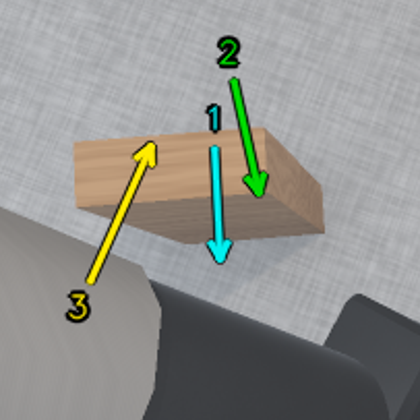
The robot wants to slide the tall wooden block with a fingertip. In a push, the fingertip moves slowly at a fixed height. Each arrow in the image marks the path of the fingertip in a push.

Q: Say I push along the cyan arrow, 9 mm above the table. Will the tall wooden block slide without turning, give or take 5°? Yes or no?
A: No

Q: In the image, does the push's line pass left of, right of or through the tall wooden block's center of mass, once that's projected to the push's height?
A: Left of it

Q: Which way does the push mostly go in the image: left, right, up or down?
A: down

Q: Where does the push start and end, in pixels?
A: From (214, 148) to (220, 259)
